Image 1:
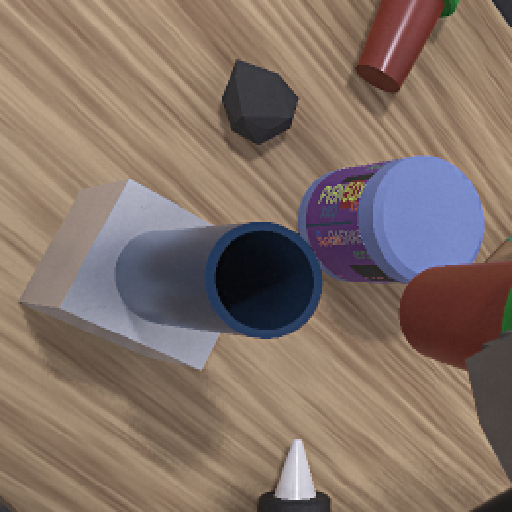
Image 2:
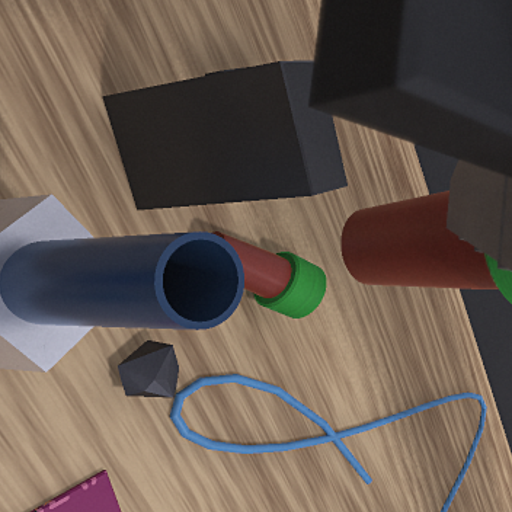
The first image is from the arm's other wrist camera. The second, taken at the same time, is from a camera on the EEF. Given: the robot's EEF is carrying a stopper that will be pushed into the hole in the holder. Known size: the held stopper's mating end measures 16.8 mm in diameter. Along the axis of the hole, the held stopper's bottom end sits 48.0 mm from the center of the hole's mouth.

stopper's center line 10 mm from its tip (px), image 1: (481, 318)
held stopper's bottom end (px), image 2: (368, 246)
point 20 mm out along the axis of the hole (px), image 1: (316, 282)
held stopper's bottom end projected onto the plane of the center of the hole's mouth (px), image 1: (298, 302)
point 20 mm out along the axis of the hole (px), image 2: (271, 279)
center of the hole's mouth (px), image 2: (202, 280)
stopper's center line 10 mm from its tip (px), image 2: (414, 242)
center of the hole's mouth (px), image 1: (266, 280)
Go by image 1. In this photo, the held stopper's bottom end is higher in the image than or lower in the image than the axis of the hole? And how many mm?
3.7 mm lower
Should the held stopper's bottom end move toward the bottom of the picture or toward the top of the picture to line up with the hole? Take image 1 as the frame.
up
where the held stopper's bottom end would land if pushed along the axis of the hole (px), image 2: (184, 253)
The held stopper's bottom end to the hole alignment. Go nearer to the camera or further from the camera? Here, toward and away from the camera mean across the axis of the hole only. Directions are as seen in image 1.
nearer
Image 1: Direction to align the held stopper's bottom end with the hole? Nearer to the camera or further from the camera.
nearer
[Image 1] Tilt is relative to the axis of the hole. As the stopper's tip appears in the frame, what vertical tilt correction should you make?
Tip tilted down
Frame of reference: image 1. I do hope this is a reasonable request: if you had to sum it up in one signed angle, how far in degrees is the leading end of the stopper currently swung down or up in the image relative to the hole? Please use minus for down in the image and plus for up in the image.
+2.0°
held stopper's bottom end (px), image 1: (441, 312)
